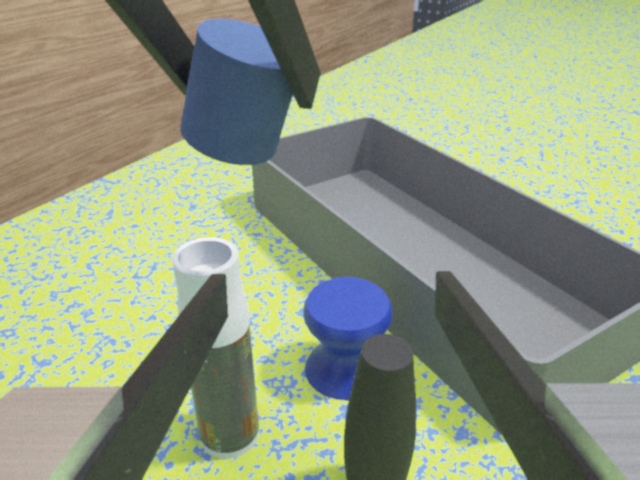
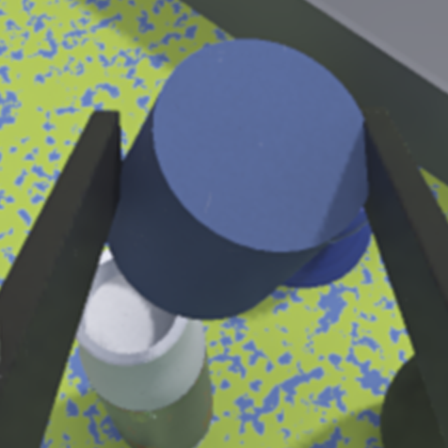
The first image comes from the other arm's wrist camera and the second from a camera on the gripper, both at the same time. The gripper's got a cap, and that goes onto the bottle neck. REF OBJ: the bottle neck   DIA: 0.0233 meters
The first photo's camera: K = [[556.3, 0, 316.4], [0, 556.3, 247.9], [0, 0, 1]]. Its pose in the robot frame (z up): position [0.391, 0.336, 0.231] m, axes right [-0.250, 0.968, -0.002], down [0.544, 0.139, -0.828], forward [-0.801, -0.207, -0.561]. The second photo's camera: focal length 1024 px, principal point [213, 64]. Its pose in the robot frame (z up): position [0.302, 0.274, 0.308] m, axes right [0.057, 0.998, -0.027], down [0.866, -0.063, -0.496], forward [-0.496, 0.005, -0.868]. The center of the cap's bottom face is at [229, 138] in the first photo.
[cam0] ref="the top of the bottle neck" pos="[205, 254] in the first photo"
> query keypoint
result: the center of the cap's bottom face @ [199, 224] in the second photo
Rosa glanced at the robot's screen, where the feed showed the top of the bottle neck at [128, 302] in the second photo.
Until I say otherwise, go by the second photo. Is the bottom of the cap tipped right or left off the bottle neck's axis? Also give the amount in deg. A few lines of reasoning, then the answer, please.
Bottom at [199, 224]
20 mm back along its center line: [241, 170]
If it were straight, that would be at [193, 169]
The difference has a component of 47.1 px right
At about 7.61 px/mm, that's 47.1 / 7.61 = 6.2 mm
Its top leans asin(6.2 / 20) = 18° that way, so its bottom points left
Final answer: Left, 18°
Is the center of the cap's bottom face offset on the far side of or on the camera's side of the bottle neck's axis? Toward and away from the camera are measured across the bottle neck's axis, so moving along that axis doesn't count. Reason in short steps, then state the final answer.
The second photo: bottom at [199, 224], bottle neck at [128, 302]
The first photo: bottom at [229, 138], bottle neck at [205, 254]
Let g be the gap along the axis, d the offset away from the second photo's camera, and s the offset to the right in the second photo
s ≈ 14.2 mm
In the second photo it looks 7.1 mm out along the axis: 0.3 g + 0.95 d - 0.11 s = 7.1
In the first photo it looks 33.6 mm out along the axis: 0.83 g + 0.53 d - 0.17 s = 33.6
Solving: g = 47.1 mm, d = -5.7 mm
Final answer: Camera's side
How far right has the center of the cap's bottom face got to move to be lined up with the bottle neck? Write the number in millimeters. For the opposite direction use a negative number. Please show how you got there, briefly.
Bottom at [199, 224], bottle neck at [128, 302]
Gap along the axis ≈ 47.3 mm
Pushed straight on, it lands at [208, 315]
Its miss has a component of 75.5 px right
Scale that way ≈ 5.33 px/mm
Offset = 75.5 / 5.33 = 14.2 mm
Final answer: -14.2
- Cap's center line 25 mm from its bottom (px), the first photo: [248, 59]
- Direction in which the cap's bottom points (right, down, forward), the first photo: [-0.30, 0.74, 0.60]
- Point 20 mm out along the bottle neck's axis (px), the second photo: [117, 268]
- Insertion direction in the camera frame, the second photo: [0.03, 0.50, 0.87]
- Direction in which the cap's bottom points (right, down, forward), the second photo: [-0.29, 0.48, 0.83]
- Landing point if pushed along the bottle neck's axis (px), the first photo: [241, 266]
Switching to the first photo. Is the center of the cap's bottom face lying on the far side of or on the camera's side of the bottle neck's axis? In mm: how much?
Camera's side, 9.7 mm
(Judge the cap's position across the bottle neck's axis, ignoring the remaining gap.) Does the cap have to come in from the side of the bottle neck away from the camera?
No
